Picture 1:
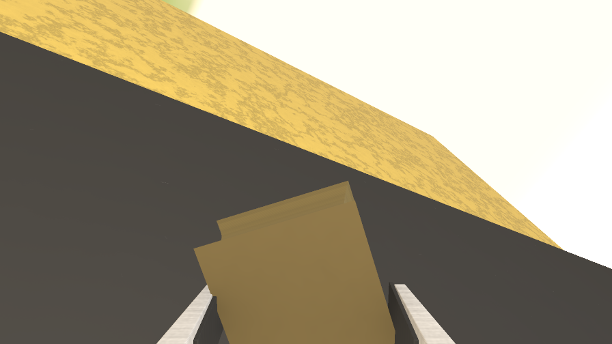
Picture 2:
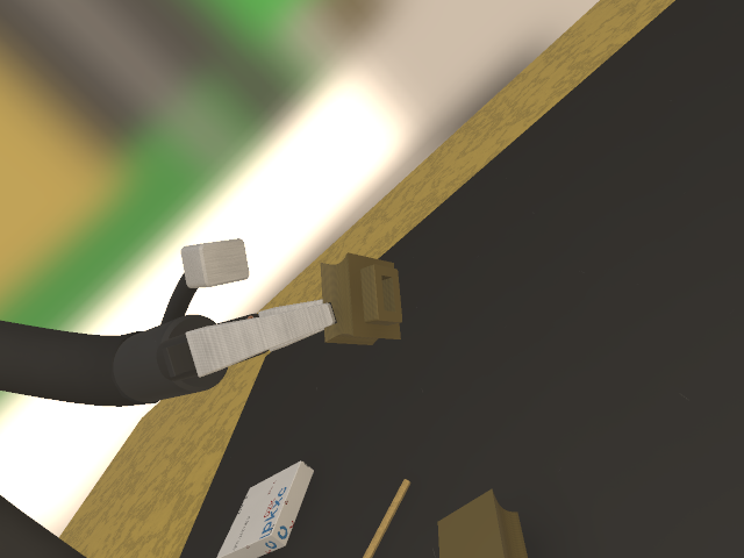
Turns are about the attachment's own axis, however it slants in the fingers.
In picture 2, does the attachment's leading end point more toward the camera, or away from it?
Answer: Toward
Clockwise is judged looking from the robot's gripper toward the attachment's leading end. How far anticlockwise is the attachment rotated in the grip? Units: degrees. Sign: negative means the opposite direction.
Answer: 18
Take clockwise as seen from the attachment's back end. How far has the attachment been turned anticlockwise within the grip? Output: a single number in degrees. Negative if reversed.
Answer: 18
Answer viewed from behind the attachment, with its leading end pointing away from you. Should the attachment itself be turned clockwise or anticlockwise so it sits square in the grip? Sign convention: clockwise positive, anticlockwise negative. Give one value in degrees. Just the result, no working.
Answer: 18
